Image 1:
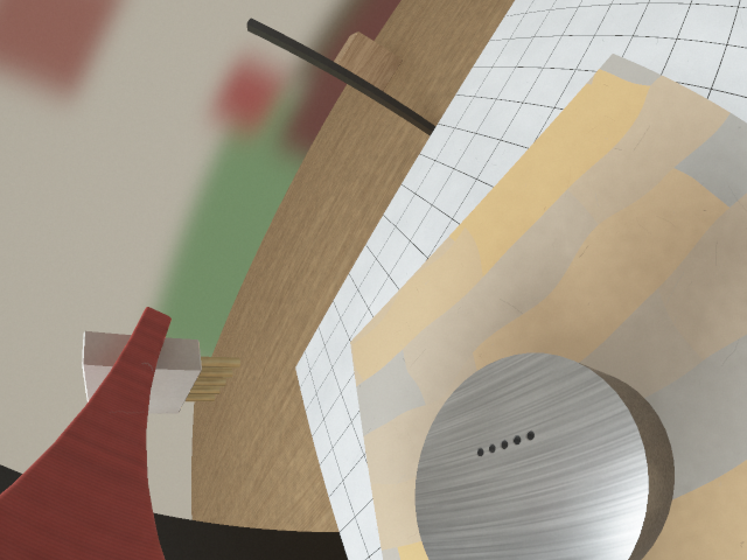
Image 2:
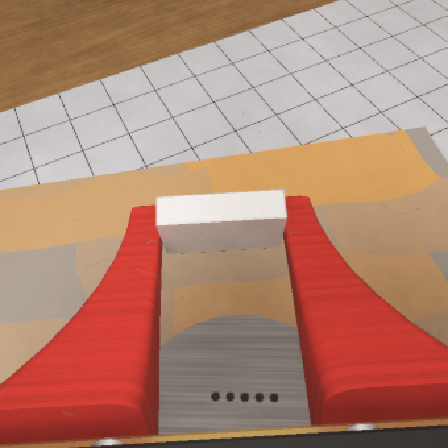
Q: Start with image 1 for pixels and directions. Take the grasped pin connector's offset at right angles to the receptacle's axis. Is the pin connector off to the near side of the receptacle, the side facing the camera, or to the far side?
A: far
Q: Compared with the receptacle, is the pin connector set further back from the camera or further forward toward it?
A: Further back
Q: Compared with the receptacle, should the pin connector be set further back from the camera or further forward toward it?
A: Further forward
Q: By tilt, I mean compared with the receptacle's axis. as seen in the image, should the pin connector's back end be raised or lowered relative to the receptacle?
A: it should be raised.
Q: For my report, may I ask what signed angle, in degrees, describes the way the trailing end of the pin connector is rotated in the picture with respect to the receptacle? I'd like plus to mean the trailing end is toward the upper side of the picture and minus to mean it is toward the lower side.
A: -14.6°
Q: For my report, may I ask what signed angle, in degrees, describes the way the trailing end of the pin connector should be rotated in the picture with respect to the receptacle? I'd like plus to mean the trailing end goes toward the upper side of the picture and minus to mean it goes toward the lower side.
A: +14.6°
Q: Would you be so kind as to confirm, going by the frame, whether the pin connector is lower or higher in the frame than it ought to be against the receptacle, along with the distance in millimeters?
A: Higher, 4.0 mm
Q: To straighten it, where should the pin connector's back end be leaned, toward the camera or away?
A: It should be leaned away from the camera.
